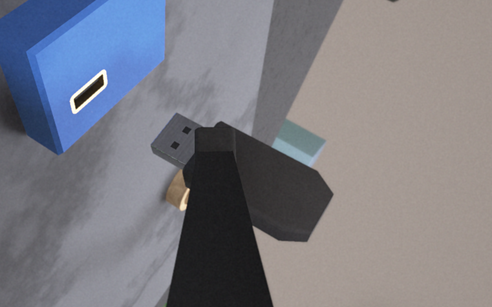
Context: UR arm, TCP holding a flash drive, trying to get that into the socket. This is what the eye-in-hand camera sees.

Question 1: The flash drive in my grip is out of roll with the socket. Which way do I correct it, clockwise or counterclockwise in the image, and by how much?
Clockwise, by 10°.
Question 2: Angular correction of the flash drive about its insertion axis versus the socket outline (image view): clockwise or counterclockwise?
clockwise
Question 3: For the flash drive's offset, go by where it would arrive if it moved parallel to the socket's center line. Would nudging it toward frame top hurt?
Yes
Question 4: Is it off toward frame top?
Yes
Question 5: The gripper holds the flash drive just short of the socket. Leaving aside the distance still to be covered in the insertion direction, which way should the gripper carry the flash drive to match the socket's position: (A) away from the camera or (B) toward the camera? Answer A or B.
A
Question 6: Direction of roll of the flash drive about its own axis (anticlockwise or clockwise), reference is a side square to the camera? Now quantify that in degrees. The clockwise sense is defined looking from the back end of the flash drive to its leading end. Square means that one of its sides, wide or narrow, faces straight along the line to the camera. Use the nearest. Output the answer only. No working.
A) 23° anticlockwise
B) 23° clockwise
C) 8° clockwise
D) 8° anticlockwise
B
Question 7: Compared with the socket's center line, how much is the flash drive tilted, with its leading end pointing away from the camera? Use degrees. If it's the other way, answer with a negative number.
3
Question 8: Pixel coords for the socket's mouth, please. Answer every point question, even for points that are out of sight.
(89, 91)
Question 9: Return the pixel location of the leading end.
(164, 132)
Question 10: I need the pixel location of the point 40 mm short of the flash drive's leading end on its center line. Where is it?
(297, 205)
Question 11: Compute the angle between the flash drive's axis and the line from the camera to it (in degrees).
67°
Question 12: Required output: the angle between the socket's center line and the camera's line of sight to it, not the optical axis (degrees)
59°
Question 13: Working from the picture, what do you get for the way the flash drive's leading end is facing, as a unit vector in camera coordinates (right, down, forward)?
[-0.84, -0.47, 0.28]
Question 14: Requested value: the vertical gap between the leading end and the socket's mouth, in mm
25.8 mm
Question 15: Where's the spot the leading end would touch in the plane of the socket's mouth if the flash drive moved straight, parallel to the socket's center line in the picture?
(89, 88)
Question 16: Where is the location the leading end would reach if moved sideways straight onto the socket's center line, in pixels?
(163, 135)
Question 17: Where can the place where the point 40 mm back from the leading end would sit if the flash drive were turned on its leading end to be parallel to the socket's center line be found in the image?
(295, 210)
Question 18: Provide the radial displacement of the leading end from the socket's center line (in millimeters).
1.3 mm
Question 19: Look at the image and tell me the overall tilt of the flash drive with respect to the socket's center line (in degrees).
3°
